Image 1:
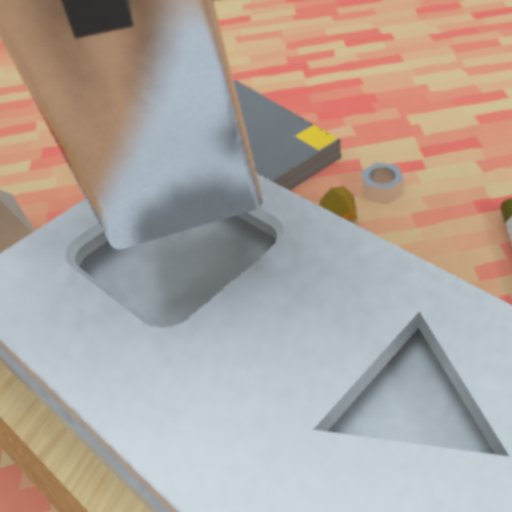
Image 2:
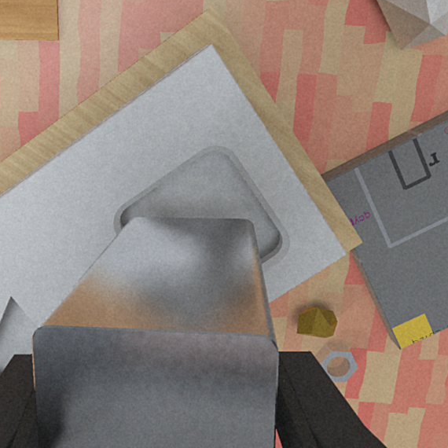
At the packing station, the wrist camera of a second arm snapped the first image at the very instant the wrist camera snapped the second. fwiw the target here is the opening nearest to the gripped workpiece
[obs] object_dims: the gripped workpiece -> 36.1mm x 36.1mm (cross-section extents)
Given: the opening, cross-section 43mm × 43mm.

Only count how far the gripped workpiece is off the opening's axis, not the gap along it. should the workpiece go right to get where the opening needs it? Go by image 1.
no
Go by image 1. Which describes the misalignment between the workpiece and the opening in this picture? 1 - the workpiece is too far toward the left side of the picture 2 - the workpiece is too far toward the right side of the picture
2
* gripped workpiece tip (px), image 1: (177, 174)
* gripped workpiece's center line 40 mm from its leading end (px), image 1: (129, 45)
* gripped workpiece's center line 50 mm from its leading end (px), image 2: (172, 352)
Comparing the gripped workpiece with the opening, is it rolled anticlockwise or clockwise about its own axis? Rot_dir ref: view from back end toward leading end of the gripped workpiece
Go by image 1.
clockwise
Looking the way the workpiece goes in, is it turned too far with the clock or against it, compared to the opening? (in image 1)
With it
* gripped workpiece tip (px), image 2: (189, 278)
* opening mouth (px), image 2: (202, 233)
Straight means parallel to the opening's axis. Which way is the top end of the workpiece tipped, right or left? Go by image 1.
It's tipped left.
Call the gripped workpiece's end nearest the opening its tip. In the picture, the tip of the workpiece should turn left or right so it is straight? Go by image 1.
left
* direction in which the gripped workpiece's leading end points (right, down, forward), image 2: [0.14, -0.20, 0.97]
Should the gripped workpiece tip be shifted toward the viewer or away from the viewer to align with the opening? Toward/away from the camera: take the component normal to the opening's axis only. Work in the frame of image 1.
away
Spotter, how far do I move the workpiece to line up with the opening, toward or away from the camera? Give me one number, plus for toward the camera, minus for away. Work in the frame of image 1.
-6.3 mm
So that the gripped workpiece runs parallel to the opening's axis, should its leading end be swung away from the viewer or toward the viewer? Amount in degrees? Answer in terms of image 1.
toward, 8 degrees
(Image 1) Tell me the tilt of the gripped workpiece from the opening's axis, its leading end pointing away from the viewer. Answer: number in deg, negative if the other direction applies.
8
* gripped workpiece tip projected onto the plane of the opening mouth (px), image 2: (183, 248)
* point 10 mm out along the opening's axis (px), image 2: (205, 243)
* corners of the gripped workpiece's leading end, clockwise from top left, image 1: (99, 145), (234, 107), (265, 207), (111, 252)
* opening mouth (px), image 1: (175, 240)
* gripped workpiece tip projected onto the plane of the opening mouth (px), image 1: (195, 251)
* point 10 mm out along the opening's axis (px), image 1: (168, 213)
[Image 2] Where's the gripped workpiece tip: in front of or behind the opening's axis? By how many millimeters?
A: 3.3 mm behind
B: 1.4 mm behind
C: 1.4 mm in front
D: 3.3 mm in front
A
